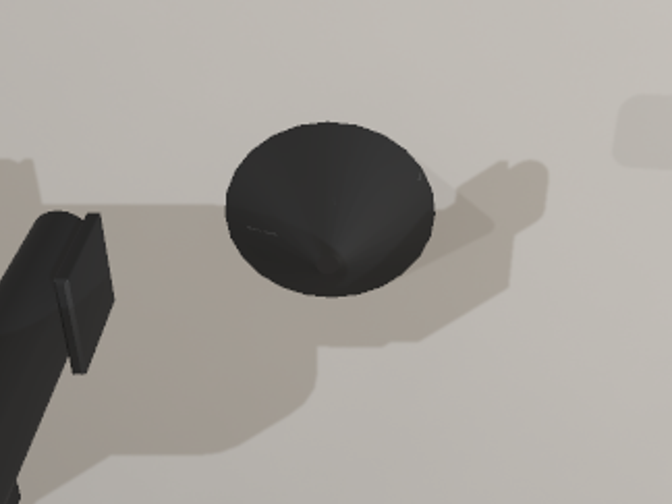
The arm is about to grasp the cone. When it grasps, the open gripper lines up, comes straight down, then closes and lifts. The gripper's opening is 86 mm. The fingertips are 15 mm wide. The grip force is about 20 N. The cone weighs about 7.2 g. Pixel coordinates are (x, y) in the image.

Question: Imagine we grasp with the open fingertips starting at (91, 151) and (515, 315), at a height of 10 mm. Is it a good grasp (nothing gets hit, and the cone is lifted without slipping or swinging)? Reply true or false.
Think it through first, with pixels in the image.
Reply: Way in: clear.
The fingers overlap it by 6 mm from their tips.
They meet a corner or a slope.
That's too steep for friction to hold.
Answer: false
